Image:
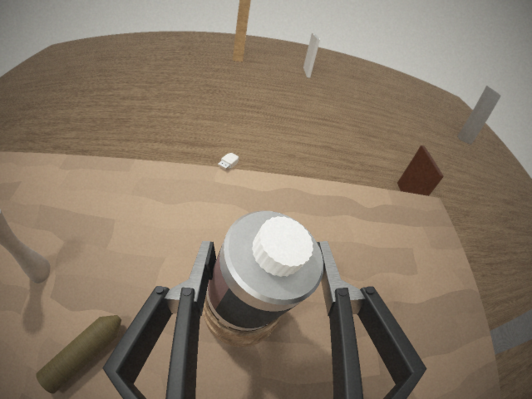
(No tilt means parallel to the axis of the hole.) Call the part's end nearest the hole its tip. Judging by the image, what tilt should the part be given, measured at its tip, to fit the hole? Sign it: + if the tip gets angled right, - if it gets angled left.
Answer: 10°
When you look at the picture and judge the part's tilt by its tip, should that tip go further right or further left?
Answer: The tip should go further right.
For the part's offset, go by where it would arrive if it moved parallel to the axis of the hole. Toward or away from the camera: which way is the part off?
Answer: Toward the camera
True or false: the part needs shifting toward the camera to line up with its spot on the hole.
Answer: False
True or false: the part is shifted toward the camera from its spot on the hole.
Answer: True
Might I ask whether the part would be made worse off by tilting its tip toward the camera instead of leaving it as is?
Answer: Yes
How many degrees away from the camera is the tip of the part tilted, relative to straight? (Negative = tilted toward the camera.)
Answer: -2°
